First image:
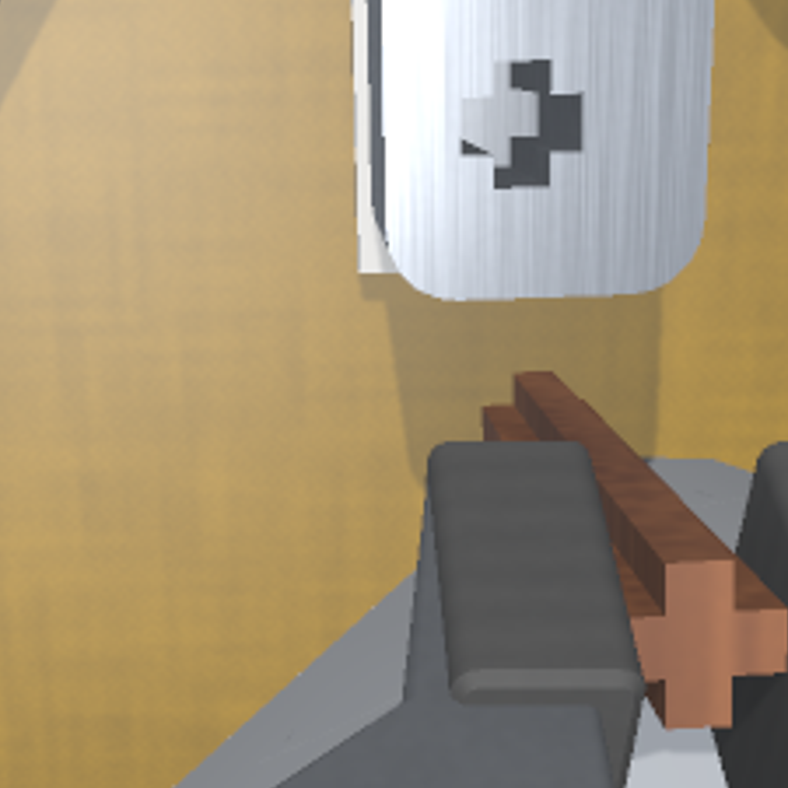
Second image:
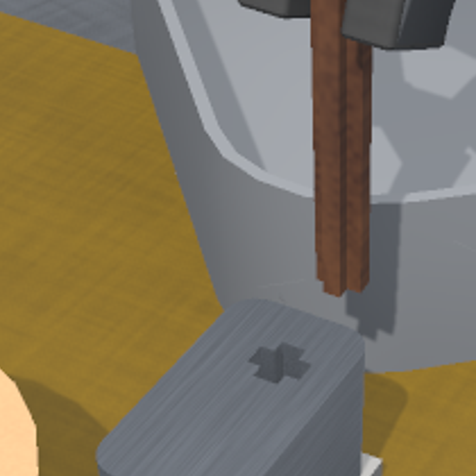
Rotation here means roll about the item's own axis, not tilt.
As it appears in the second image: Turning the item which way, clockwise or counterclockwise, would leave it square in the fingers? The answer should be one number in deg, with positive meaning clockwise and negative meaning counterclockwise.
4
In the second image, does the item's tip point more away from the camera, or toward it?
Away
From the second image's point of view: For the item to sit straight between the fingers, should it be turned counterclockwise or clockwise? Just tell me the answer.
Clockwise
